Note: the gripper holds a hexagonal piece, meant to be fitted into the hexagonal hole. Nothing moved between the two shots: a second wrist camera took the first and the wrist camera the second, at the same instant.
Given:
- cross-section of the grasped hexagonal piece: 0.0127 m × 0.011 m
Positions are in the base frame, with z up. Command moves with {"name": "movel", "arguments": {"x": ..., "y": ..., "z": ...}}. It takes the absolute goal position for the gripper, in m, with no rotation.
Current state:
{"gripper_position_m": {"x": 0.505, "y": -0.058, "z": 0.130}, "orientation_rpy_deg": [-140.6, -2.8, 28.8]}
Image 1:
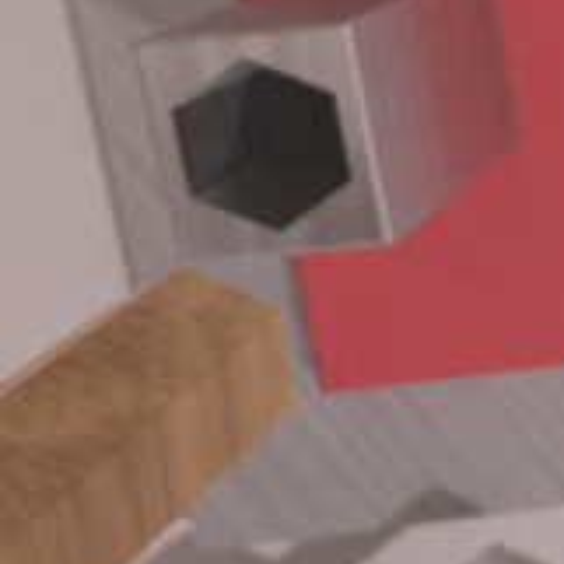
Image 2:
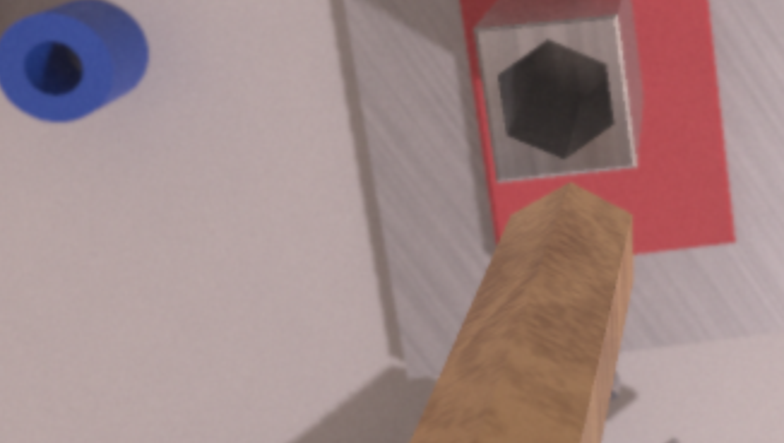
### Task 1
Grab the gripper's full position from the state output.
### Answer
{"x": 0.505, "y": -0.058, "z": 0.130}

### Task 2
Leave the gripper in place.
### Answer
{"name": "movel", "arguments": {"x": 0.505, "y": -0.058, "z": 0.130}}

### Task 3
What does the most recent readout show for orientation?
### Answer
[-140.6, -2.8, 28.8]
